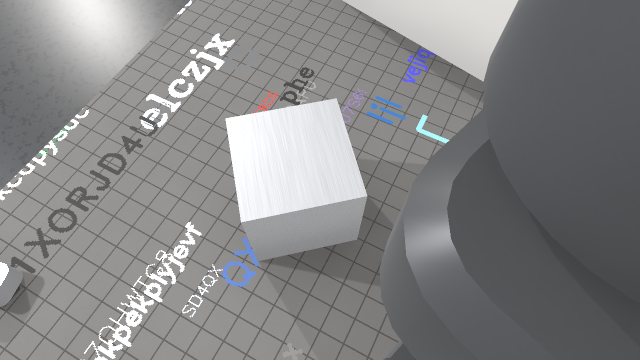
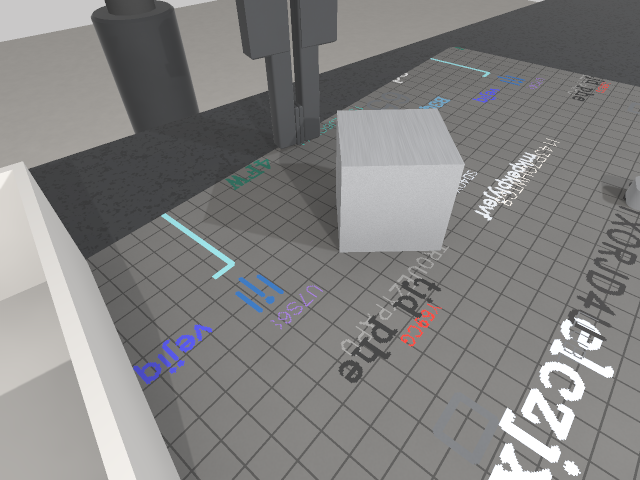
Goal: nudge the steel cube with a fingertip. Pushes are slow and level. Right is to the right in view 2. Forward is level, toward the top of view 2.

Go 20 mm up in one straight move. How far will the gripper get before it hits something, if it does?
All the way
